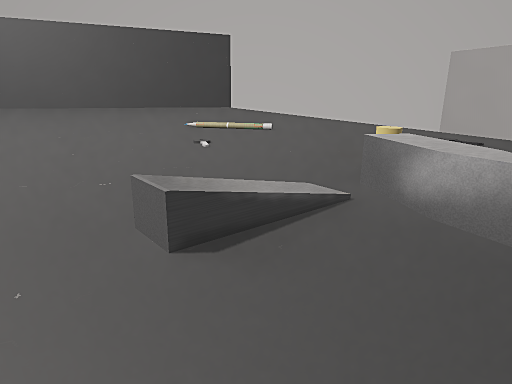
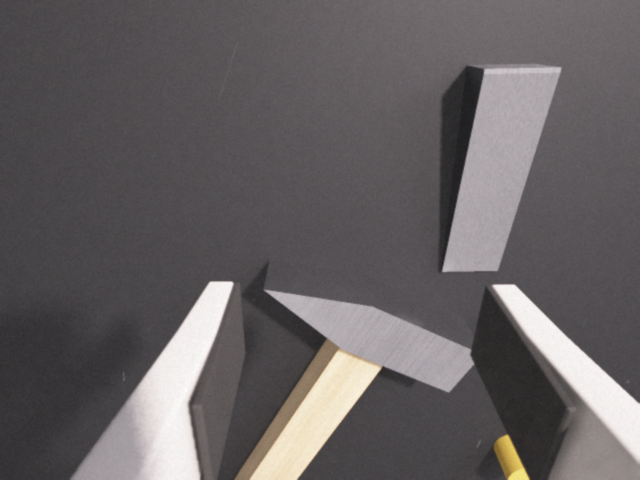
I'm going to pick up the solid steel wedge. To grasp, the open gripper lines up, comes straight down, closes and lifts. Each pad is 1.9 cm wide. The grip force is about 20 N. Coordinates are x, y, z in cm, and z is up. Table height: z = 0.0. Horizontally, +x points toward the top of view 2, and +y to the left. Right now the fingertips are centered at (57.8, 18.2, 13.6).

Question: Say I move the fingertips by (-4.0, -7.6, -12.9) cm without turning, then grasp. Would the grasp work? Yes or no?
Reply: Yes

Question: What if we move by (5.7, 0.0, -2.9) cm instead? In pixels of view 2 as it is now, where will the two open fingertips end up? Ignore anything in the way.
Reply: (242, 28) and (475, 32)

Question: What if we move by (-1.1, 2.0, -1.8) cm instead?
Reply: (182, 311) and (374, 313)
